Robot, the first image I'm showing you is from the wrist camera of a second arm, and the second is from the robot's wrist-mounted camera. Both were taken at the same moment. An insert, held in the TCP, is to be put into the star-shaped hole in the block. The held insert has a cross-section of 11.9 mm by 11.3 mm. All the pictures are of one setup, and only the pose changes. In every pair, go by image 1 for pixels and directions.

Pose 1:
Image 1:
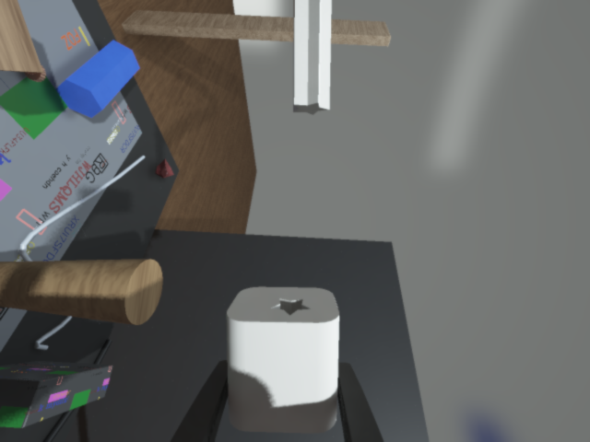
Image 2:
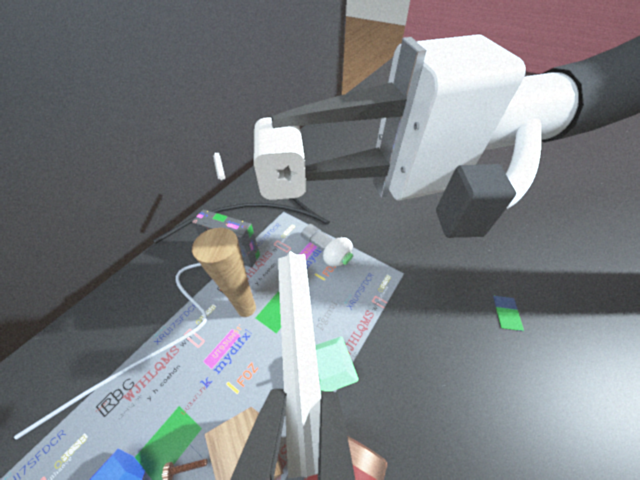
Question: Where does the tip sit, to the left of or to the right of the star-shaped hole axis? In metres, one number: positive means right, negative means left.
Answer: 0.0056
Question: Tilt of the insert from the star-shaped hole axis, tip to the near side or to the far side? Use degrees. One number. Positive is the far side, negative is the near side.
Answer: 0
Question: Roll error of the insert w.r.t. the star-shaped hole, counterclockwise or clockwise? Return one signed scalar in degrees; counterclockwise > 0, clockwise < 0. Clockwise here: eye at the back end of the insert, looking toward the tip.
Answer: 23
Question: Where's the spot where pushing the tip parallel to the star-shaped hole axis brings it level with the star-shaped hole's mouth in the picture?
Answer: (307, 305)
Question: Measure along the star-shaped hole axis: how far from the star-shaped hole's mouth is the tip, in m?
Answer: 0.0645 m

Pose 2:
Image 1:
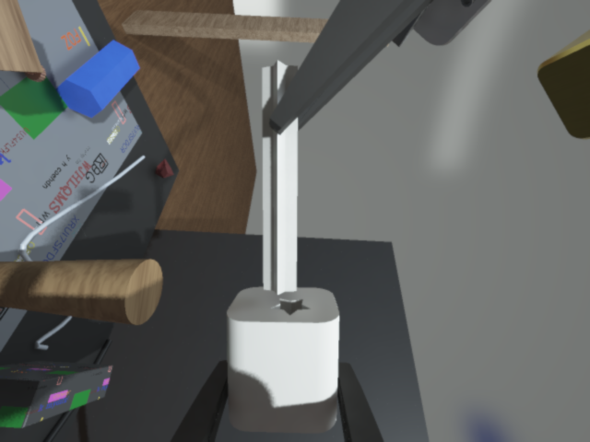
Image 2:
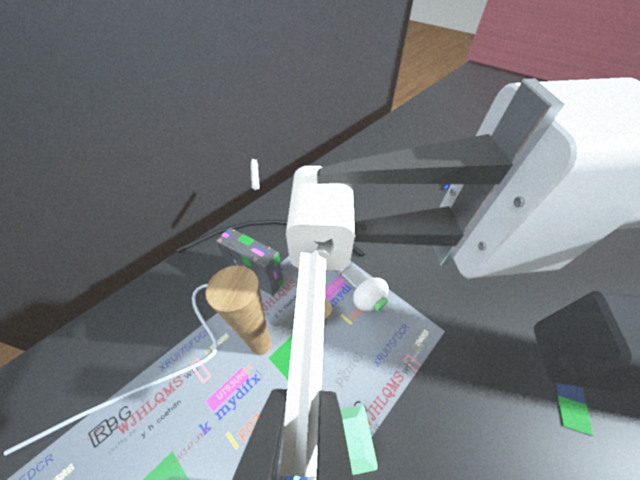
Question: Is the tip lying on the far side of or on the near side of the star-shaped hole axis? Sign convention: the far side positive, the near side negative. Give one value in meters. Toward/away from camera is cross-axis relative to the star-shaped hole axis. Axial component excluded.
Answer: 0.0066
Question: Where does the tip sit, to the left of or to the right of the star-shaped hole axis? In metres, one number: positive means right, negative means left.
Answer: -0.0036
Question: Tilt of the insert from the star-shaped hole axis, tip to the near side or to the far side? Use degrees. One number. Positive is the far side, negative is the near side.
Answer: 0
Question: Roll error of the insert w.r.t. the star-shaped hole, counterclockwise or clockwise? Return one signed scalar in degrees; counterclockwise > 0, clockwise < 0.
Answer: -6
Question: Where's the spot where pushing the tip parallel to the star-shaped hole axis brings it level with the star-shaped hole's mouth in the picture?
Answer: (280, 298)
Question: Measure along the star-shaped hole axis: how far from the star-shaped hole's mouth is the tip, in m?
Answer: 0.0037 m

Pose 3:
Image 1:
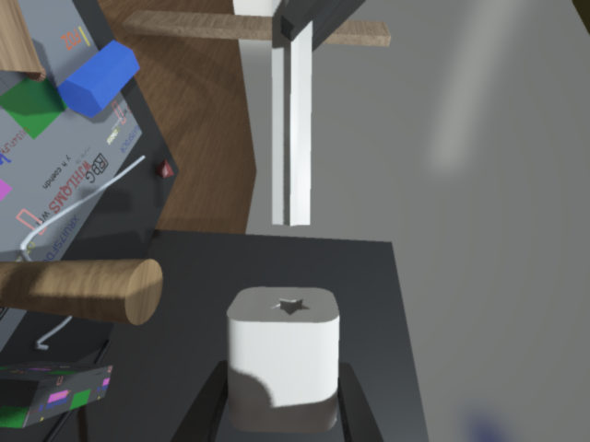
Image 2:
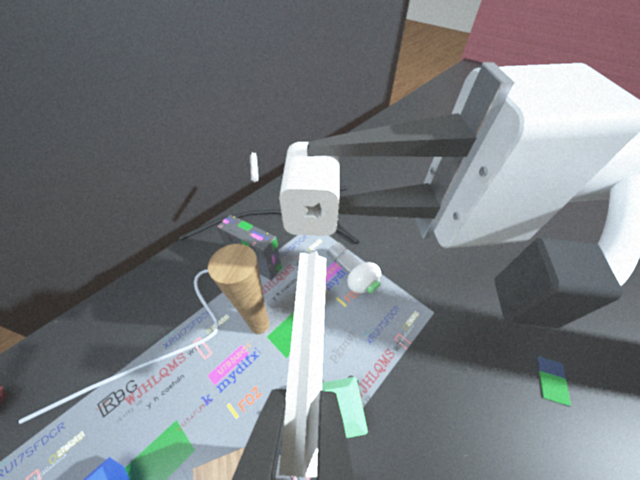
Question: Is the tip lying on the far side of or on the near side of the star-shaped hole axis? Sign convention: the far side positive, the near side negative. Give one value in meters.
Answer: 0.0000
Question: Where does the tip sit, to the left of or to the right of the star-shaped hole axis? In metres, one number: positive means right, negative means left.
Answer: 0.0000
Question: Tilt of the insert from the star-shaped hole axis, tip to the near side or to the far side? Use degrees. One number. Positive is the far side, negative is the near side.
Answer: 0
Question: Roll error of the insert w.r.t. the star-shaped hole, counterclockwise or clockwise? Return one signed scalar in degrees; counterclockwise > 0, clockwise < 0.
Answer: 0
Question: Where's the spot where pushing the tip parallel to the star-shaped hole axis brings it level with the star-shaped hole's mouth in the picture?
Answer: (290, 305)
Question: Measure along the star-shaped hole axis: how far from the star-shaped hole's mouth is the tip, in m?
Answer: 0.0281 m

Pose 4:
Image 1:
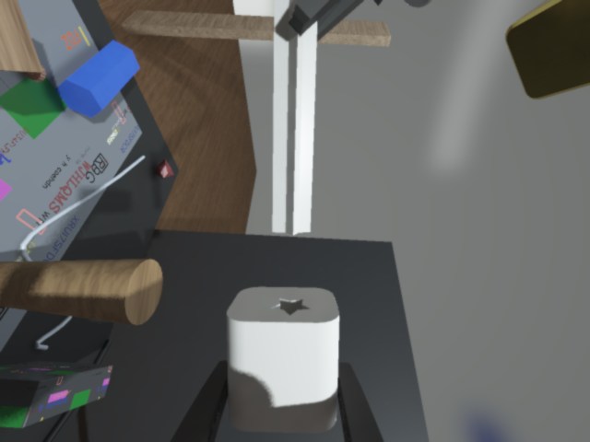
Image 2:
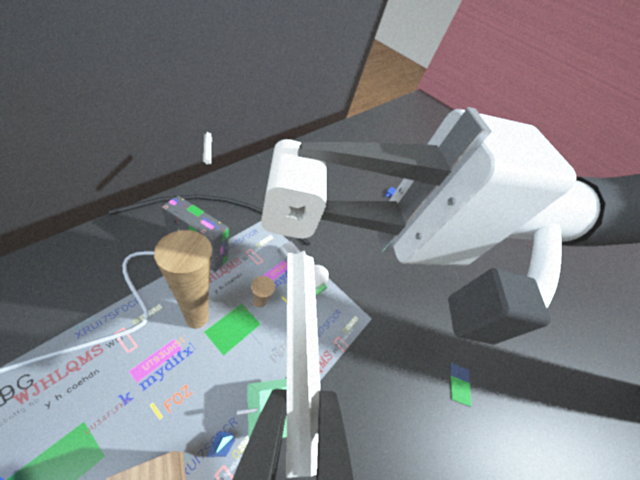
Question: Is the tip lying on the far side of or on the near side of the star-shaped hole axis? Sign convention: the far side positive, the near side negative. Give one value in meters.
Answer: -0.0022
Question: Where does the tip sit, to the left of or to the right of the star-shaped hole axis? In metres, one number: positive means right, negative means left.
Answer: -0.0002
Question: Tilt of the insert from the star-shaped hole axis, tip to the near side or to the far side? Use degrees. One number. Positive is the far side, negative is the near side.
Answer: 4
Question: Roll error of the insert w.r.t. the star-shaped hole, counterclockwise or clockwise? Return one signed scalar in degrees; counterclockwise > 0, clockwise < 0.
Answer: 9
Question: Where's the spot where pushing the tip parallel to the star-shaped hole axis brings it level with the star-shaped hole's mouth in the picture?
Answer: (290, 308)
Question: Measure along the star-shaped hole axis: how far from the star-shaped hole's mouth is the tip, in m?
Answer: 0.0261 m

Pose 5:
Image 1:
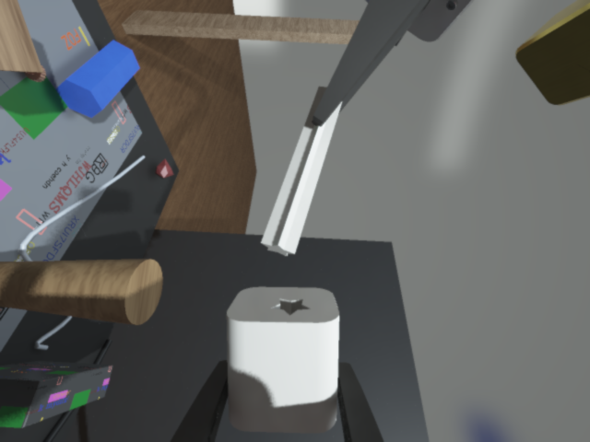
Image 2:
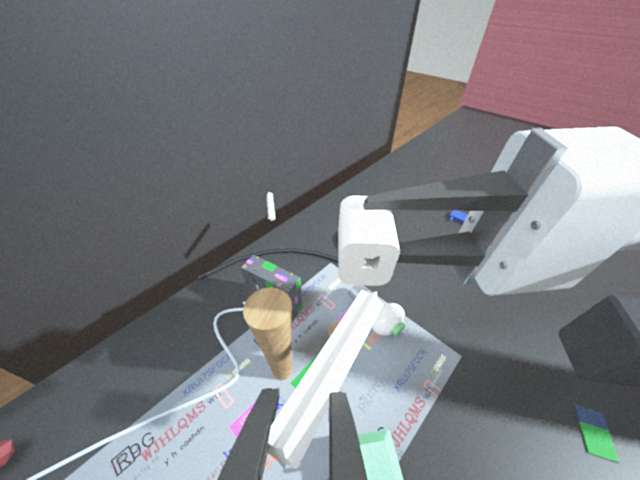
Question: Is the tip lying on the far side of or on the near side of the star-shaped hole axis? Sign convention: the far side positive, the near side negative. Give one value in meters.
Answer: 0.0026
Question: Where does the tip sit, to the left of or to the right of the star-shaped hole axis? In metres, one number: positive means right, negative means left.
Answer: -0.0045
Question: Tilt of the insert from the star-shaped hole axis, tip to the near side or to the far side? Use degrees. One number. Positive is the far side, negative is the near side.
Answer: -27
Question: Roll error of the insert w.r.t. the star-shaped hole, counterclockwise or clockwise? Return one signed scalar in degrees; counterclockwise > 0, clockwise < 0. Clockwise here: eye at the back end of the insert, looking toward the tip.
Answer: 3
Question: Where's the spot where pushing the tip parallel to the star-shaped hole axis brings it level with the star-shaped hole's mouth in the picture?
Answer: (277, 302)
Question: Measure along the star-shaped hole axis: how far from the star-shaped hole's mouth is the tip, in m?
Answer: 0.0188 m

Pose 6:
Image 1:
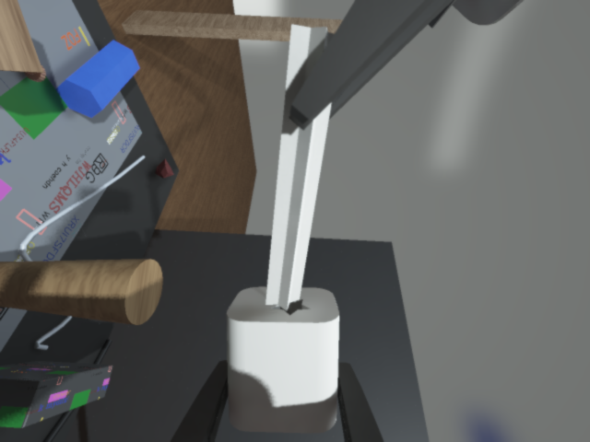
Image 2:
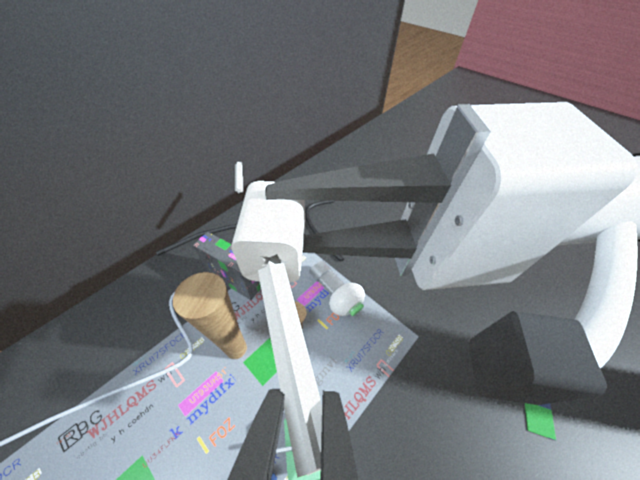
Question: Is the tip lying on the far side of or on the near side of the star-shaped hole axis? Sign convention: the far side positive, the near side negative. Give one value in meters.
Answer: 0.0011
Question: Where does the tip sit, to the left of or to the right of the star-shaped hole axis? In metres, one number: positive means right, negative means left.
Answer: -0.0033
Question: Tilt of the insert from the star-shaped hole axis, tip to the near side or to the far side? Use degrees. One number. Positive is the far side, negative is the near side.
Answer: 19
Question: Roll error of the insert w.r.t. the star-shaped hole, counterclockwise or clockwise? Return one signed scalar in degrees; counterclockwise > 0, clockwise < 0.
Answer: 22
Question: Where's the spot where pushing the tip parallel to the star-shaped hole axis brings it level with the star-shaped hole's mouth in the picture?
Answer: (281, 304)
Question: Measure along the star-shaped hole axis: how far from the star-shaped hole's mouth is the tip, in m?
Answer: 0.0023 m
